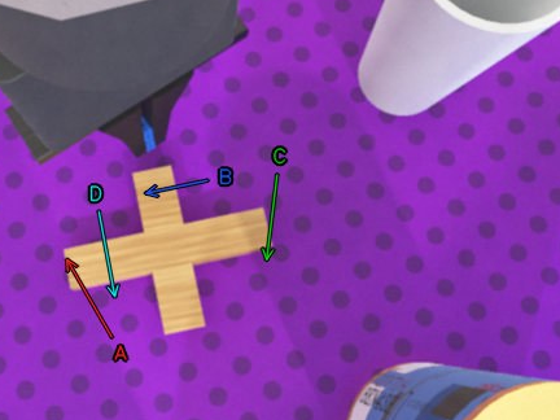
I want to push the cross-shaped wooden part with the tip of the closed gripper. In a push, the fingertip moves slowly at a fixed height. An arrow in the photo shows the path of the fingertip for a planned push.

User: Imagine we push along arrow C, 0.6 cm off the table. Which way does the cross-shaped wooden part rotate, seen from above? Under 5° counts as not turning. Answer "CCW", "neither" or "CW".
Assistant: CW
